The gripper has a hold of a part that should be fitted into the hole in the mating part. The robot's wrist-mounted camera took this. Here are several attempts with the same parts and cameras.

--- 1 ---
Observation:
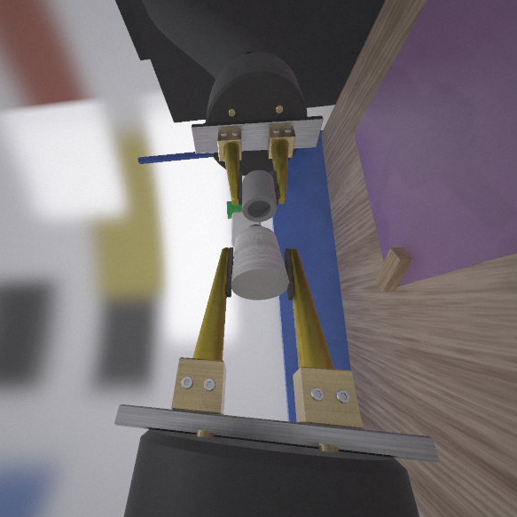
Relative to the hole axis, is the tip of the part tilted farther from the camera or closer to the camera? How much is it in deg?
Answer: 2° farther
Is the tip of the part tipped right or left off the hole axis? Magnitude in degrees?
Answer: 2° left
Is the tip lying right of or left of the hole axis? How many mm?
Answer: 3.2 mm left
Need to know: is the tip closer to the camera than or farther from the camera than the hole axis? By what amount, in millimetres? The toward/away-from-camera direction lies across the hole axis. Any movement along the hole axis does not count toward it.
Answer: 5.9 mm farther
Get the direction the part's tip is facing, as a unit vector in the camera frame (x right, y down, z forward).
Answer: [0.03, -0.78, 0.62]
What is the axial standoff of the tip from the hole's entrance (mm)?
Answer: 10.6

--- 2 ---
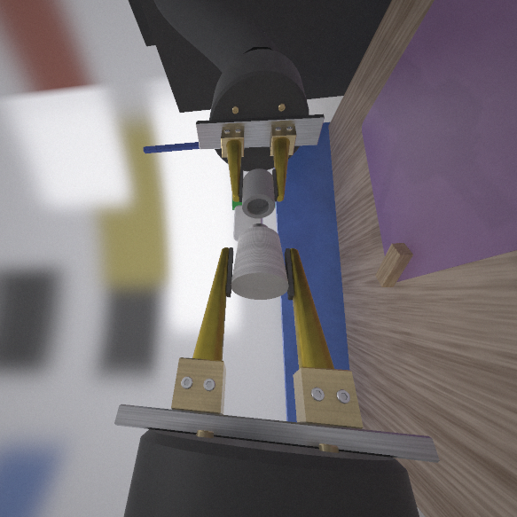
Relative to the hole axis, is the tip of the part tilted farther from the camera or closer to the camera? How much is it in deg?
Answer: 0°
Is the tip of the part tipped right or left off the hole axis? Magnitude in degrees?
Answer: 0°
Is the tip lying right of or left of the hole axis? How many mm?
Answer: 0.0 mm
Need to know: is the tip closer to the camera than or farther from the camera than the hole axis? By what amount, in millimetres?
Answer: 0.0 mm
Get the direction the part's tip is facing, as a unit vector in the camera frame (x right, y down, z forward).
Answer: [0.09, -0.83, 0.55]
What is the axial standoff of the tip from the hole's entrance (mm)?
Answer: 17.8

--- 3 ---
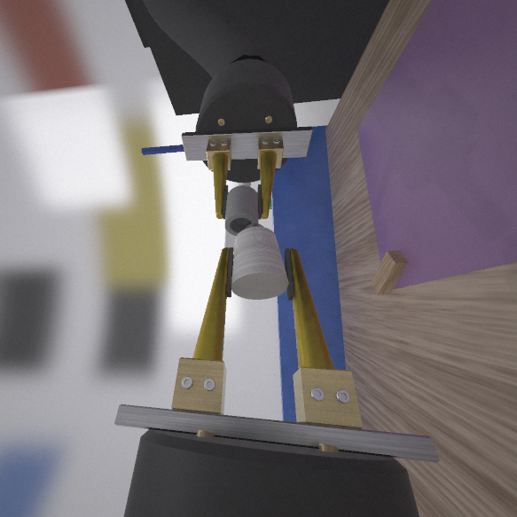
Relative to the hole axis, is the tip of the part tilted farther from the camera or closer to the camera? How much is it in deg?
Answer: 0°
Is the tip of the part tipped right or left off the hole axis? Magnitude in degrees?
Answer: 4° left
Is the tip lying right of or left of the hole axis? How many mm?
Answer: 7.3 mm right
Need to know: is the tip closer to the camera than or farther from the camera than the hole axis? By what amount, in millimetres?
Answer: 1.5 mm closer
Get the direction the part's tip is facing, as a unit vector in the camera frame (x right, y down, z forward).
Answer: [0.02, -0.83, 0.56]
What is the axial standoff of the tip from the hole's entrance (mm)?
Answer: 4.4

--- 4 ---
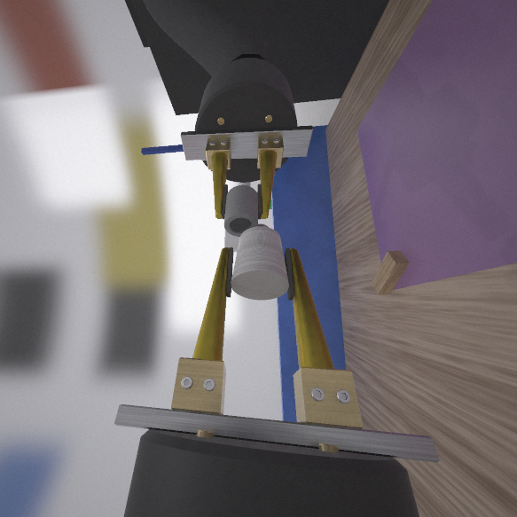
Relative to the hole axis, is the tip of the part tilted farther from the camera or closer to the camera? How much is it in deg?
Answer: 2° farther
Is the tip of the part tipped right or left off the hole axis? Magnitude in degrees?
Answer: 1° right
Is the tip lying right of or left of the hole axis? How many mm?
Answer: 10.6 mm right
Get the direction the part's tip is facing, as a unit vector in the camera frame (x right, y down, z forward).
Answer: [0.12, -0.81, 0.58]
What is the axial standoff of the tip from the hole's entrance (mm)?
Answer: 3.2
